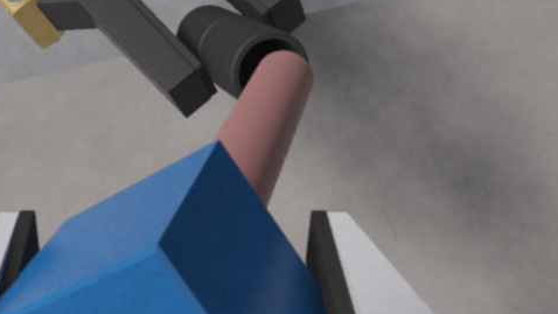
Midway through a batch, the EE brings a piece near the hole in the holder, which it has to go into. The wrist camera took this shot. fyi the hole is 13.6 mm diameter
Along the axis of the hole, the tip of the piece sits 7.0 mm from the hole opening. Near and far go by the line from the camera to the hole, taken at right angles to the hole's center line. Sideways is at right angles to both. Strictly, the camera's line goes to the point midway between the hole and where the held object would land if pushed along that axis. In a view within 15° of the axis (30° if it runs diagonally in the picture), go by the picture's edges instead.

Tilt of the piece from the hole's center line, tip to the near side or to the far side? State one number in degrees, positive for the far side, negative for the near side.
26
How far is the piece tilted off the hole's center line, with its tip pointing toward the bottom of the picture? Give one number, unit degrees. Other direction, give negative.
-23
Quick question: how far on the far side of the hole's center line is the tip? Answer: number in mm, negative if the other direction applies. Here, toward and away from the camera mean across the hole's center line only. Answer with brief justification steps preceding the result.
Tip at (285, 75), hole at (271, 72)
Gap along the axis ≈ 7.0 mm
Pushed straight in, it lands at (271, 68)
Its miss has a component of 2.2 px to the near side
Scale that way ≈ 4.62 px/mm
Offset = 2.2 / 4.62 = 0.5 mm
Final answer: -0.5
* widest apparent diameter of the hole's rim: 69 px
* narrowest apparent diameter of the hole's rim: 62 px
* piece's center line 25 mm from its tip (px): (259, 131)
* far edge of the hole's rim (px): (298, 87)
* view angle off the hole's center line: 26 degrees
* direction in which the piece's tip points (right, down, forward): [0.31, -0.33, 0.89]
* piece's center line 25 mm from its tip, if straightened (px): (351, 110)
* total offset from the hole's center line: 0.9 mm
